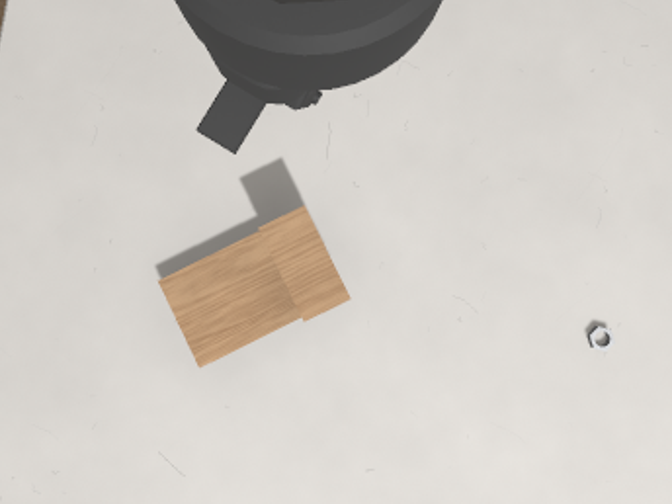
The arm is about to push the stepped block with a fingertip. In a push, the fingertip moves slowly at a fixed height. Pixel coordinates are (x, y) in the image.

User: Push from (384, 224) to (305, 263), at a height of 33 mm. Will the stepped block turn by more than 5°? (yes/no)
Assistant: no
